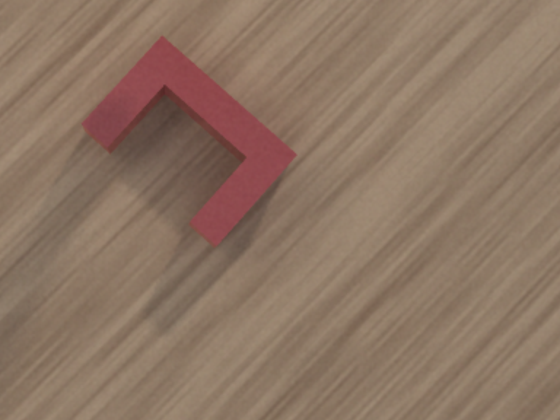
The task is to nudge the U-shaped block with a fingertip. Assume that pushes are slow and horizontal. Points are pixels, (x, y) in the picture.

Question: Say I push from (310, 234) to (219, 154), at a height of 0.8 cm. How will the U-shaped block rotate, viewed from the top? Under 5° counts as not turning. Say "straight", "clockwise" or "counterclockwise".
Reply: straight
